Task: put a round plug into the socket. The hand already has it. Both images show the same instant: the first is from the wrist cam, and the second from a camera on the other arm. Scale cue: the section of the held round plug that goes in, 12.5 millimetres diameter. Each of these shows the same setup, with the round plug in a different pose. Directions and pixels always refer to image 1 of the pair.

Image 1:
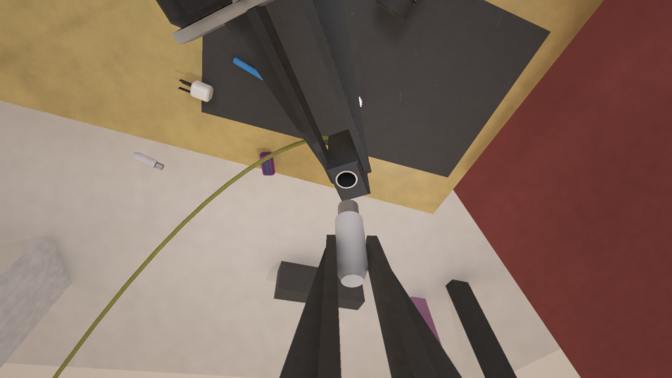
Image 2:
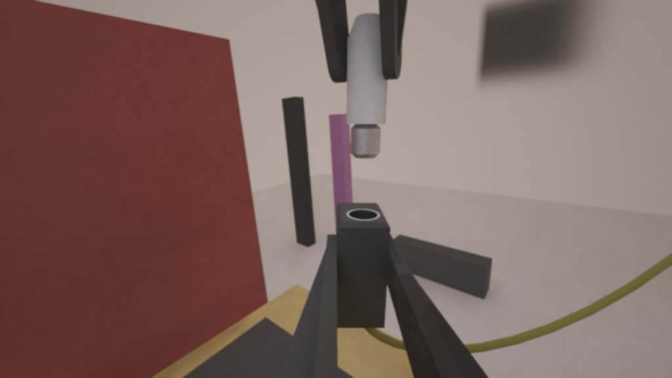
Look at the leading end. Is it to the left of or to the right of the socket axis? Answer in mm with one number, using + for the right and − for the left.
0.0
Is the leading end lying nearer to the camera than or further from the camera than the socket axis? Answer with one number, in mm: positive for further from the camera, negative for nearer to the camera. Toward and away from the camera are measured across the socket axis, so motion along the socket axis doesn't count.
0.0
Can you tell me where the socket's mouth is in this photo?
(346, 179)
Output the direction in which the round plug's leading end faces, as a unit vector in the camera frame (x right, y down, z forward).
[0.00, -0.63, 0.77]

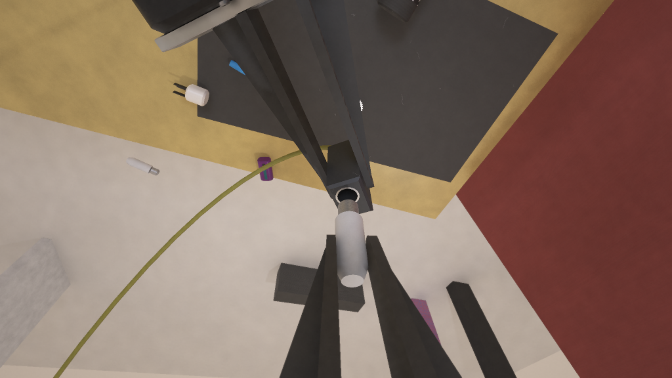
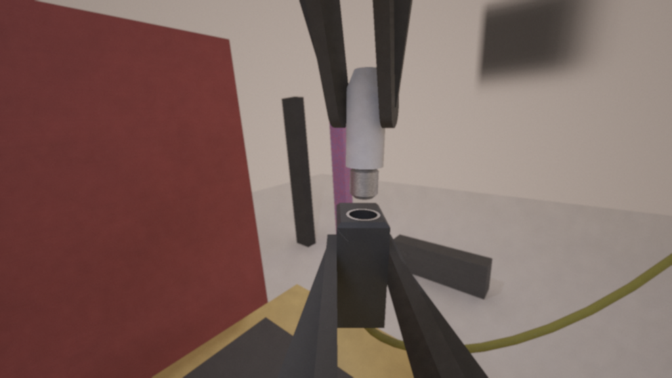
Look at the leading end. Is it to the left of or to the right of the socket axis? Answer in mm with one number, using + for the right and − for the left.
0.0
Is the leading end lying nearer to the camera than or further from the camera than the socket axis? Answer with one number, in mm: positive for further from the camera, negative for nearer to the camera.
-0.2
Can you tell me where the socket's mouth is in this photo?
(347, 196)
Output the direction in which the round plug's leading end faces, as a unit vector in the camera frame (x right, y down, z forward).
[0.00, -0.63, 0.77]

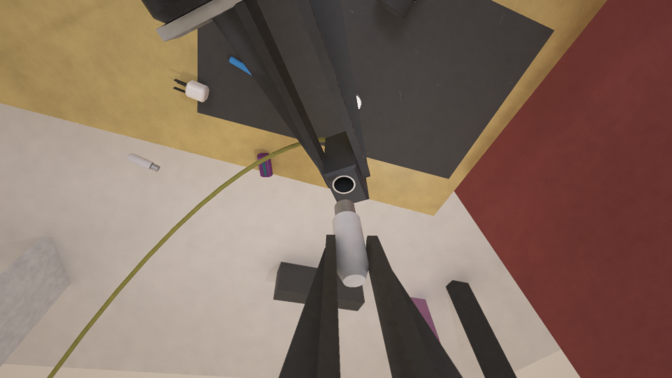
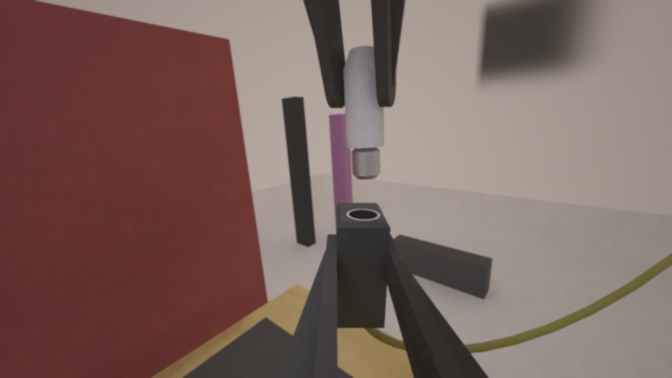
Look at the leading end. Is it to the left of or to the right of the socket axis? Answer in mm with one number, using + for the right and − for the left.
-0.4
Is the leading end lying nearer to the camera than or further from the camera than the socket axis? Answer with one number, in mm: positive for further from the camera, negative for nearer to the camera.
3.1
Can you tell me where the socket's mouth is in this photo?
(343, 184)
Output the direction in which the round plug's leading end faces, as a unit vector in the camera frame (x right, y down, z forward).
[-0.06, -0.63, 0.77]
